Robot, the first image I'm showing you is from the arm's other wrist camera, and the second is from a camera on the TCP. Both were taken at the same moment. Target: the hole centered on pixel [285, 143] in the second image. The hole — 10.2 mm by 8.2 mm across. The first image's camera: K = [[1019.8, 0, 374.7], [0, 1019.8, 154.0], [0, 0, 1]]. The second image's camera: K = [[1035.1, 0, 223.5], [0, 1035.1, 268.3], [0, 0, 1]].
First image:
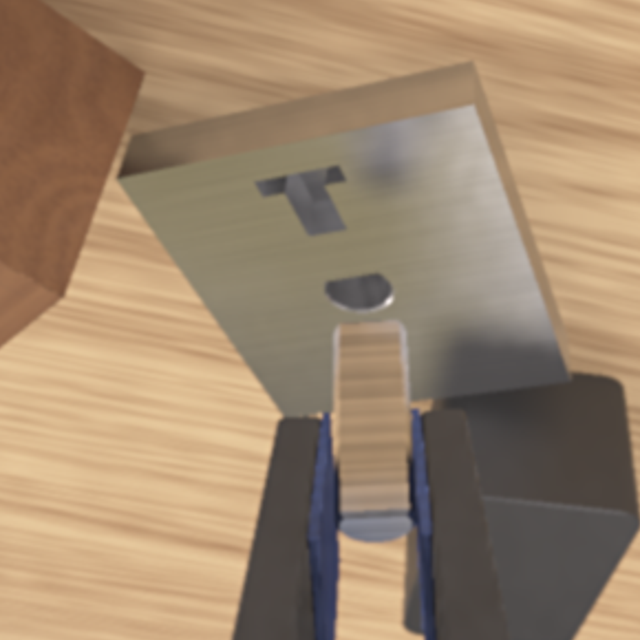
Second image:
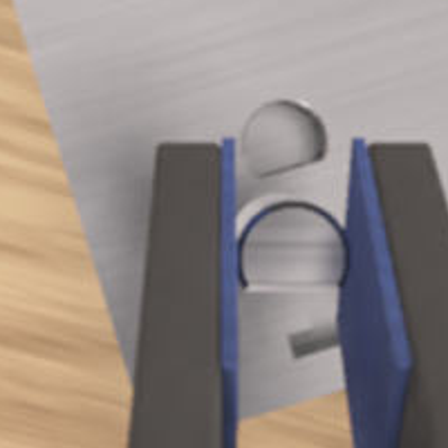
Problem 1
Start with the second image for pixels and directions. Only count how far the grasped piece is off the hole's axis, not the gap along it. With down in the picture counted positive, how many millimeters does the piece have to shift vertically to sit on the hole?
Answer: -10.4 mm
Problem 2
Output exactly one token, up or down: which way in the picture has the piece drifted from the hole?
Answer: down
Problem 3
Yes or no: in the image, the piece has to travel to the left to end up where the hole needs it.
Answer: No
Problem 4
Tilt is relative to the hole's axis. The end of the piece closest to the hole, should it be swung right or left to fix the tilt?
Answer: It should be swung left.
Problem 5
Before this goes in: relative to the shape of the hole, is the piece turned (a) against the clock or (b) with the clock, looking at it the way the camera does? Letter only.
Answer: b
